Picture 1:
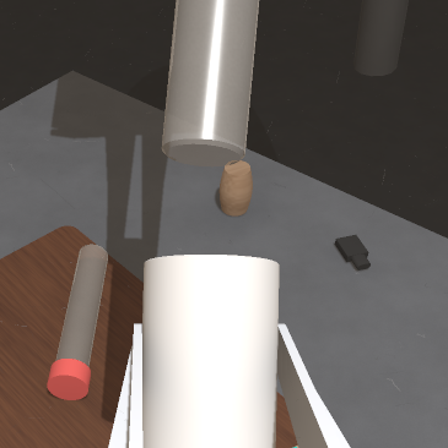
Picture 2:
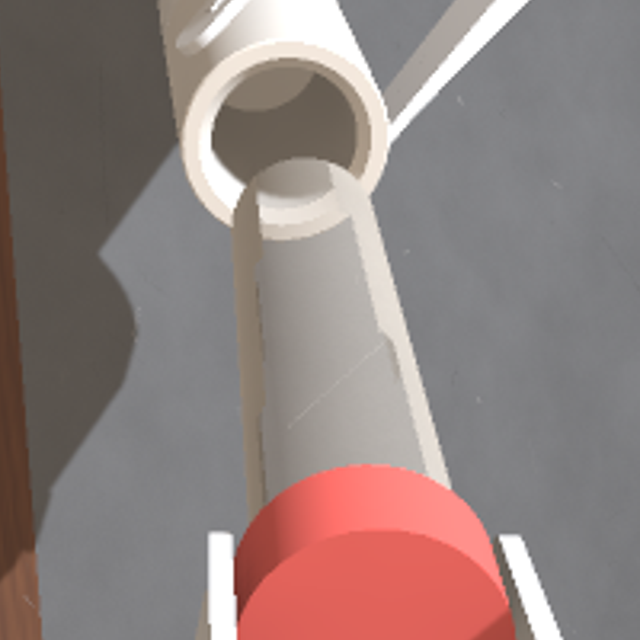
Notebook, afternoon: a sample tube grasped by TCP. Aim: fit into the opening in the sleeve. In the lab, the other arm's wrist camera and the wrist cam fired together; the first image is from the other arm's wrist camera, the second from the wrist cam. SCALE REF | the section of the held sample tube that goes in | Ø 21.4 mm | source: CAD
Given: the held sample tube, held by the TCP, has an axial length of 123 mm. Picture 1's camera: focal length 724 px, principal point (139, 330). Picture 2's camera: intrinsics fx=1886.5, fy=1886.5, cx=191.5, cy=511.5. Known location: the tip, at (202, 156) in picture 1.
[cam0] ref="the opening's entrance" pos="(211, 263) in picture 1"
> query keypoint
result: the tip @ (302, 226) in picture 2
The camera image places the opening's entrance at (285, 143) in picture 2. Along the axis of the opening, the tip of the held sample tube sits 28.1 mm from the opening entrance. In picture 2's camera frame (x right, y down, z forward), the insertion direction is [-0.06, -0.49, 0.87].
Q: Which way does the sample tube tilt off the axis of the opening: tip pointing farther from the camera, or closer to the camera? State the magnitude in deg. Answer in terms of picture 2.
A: 3° farther
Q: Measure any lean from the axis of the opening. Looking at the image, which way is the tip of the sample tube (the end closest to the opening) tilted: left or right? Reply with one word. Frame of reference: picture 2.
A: right
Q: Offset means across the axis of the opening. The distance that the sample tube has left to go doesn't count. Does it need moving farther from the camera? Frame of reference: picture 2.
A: No.
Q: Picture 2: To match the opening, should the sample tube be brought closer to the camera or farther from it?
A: Closer
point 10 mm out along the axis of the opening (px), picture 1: (212, 224)
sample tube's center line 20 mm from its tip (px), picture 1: (210, 79)
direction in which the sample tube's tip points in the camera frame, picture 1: [-0.10, 0.99, -0.05]
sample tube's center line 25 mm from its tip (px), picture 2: (312, 283)
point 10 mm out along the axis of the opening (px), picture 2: (291, 163)
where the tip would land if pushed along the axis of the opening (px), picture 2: (284, 164)
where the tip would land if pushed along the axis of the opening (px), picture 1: (200, 264)
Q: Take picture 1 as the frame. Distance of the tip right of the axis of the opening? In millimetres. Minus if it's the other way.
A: -3
